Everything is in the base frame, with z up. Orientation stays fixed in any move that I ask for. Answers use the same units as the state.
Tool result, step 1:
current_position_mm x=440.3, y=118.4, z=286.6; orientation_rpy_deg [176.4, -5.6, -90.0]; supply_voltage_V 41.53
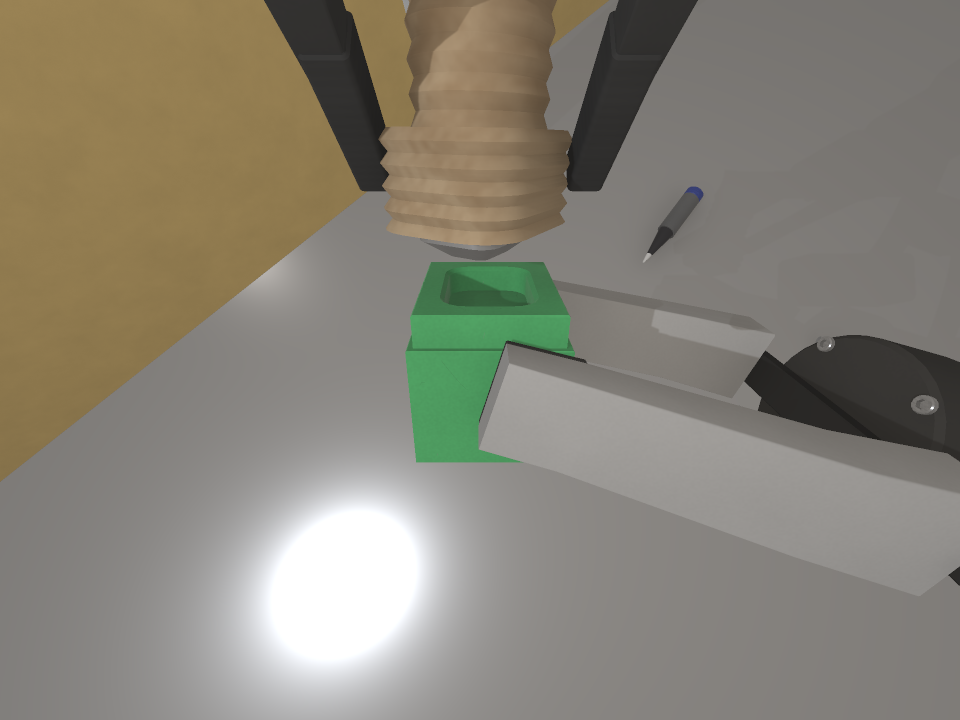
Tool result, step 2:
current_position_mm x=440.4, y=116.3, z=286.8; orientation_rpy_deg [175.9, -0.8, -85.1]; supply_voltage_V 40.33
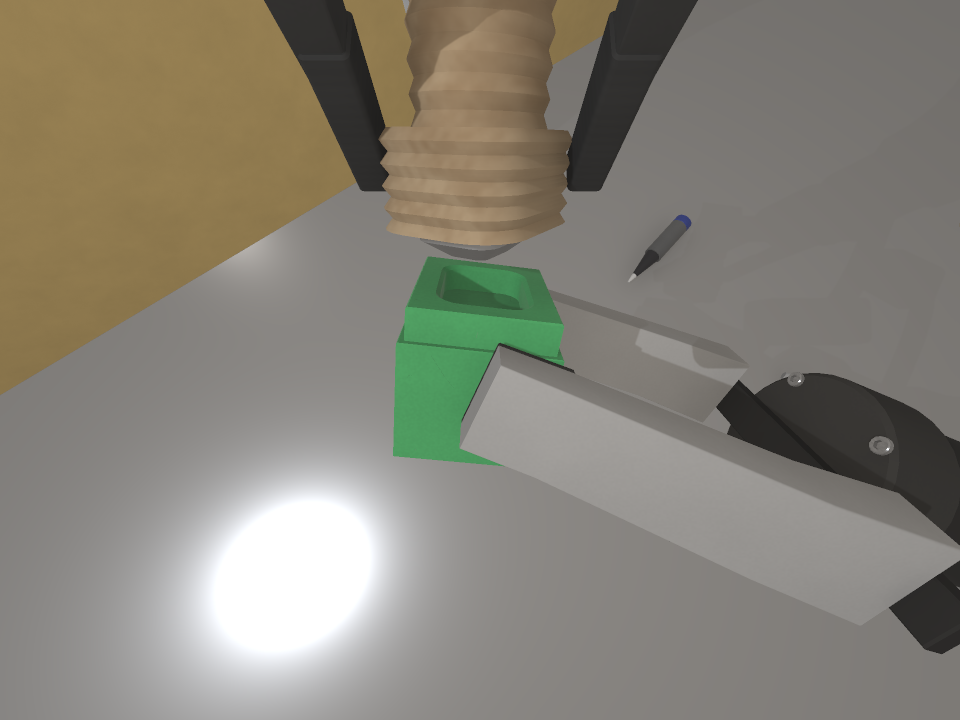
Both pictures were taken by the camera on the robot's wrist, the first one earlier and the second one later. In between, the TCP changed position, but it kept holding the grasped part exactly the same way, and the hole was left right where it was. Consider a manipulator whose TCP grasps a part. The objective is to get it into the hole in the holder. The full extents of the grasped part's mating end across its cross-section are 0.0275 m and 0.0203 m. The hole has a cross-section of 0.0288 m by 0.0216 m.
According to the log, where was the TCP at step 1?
x=440.3, y=118.4, z=286.6

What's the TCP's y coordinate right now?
116.3 mm

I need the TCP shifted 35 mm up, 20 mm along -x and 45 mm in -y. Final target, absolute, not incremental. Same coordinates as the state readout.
x=420.4, y=71.3, z=321.8
